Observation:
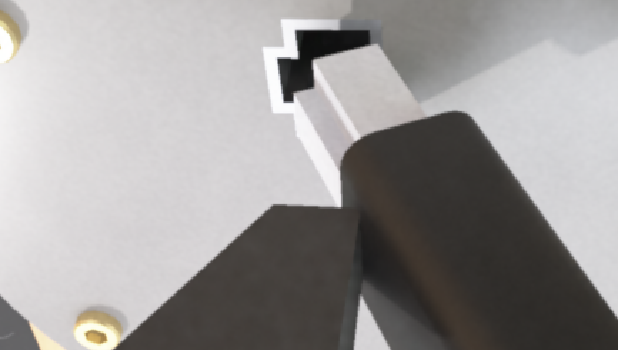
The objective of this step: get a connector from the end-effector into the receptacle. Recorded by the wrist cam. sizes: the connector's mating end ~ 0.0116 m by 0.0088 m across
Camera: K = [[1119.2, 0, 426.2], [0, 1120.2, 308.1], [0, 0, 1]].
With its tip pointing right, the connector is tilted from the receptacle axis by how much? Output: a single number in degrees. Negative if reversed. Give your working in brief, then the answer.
Tip at [346, 98]
30 mm back along its center line: [477, 307]
If it were straight, that would be at [312, 326]
The difference has a component of 160.6 px right
At about 12.01 px/mm, that's 160.6 / 12.01 = 13.4 mm
Its back end leans asin(13.4 / 30) = 27° that way, so its tip points left
So: -27
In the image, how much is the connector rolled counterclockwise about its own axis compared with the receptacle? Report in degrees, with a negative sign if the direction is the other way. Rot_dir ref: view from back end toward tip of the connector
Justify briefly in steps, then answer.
Across its tip, its midline runs from [305, 109] to [387, 87]
Matched to the receptacle, that would run from [305, 110] to [387, 86]
So it's rolled about 2° clockwise
So: -2
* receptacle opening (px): [337, 81]
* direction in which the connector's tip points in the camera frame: [-0.41, -0.70, 0.59]
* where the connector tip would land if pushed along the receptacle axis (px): [349, 81]
